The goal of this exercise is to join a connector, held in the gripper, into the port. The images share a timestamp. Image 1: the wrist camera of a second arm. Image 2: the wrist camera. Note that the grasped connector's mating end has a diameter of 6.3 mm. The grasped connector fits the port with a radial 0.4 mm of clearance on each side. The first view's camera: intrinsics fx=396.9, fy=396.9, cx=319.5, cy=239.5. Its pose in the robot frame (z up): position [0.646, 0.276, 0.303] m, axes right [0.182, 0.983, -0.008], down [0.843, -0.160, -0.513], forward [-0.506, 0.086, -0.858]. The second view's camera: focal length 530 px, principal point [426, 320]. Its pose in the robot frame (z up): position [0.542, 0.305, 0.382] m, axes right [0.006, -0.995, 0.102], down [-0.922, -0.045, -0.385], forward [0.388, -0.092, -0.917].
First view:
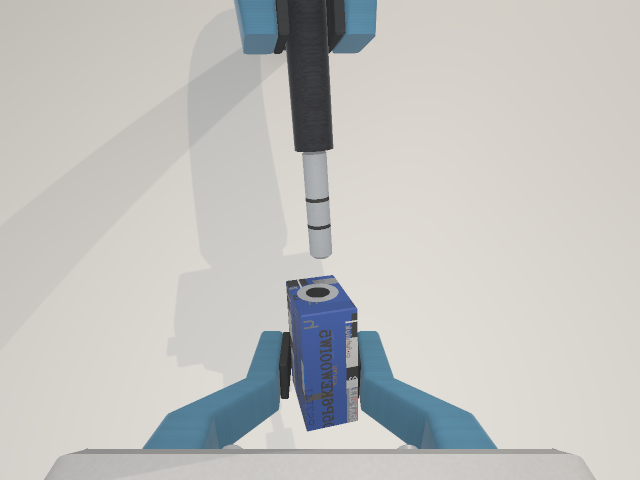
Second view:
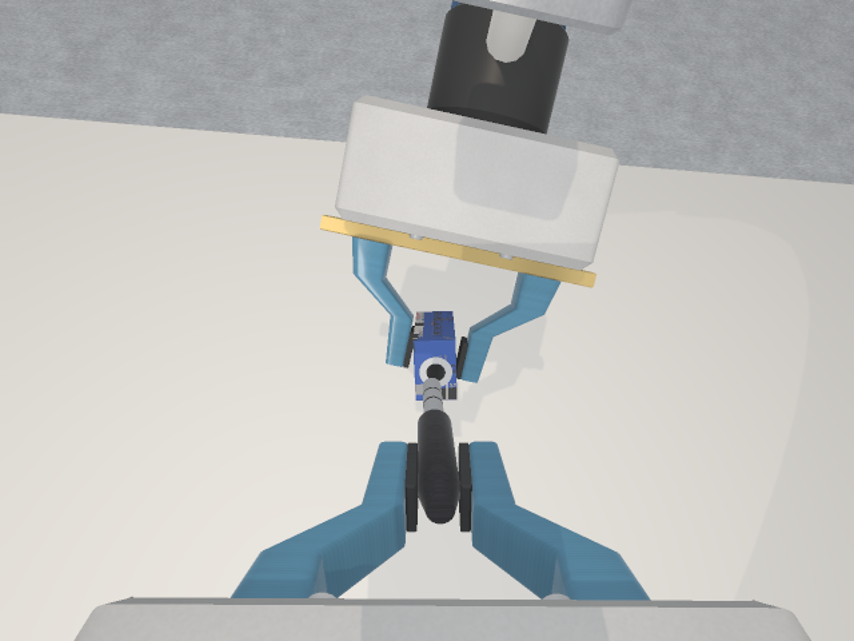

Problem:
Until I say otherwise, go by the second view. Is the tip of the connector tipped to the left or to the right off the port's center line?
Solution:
Left
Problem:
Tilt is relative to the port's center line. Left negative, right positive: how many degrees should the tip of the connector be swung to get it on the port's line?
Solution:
2°
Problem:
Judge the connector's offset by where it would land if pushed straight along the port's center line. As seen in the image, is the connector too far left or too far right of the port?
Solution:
Too far left
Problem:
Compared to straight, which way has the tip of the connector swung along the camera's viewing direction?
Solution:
Away from the camera
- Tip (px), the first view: [321, 256]
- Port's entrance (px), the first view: [317, 292]
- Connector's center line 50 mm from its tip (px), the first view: [308, 65]
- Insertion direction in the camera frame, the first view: [0.03, 0.95, 0.31]
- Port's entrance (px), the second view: [435, 372]
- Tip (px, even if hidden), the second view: [431, 385]
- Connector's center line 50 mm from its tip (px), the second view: [437, 460]
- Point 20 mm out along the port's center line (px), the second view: [435, 396]
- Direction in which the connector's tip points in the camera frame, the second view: [-0.02, -0.27, 0.96]
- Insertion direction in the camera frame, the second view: [0.02, -0.30, 0.95]
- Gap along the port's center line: 11.2 mm
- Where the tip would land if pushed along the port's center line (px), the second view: [432, 372]
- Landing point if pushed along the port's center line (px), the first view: [322, 291]
